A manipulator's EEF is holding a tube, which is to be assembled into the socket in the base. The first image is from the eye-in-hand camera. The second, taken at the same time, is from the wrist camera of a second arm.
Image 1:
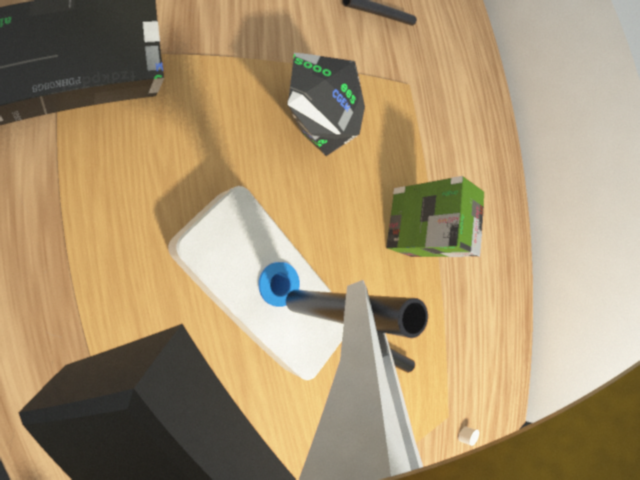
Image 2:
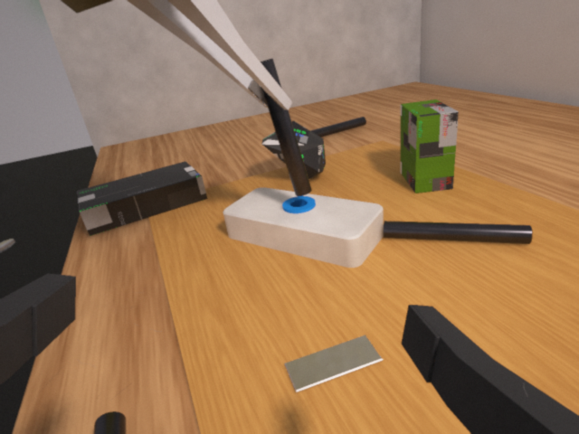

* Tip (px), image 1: (296, 301)
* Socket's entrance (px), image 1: (280, 284)
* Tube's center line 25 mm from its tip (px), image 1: (314, 303)
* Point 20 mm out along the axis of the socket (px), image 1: (297, 287)
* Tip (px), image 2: (303, 192)
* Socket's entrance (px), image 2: (298, 203)
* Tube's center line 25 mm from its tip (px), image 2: (294, 164)
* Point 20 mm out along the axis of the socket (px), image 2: (295, 181)
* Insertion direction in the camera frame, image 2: [0.13, 0.88, 0.46]
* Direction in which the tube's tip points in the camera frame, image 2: [0.29, 0.86, 0.43]
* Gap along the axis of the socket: 13 mm
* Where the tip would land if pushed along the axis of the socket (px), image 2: (305, 206)
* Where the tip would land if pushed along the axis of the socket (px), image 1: (285, 298)
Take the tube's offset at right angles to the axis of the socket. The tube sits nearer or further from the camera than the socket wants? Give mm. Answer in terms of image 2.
Nearer, 8 mm.
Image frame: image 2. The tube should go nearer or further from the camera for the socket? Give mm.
Further, 8 mm.
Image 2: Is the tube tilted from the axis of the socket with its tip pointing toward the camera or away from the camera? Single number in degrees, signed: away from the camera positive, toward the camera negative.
-1
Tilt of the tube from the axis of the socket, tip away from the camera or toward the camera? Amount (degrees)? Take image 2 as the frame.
Toward, 1 degree
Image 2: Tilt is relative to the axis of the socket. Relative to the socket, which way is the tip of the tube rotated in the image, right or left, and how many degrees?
Right, 9 degrees
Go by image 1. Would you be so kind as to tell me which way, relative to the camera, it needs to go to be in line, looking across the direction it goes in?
Toward the camera
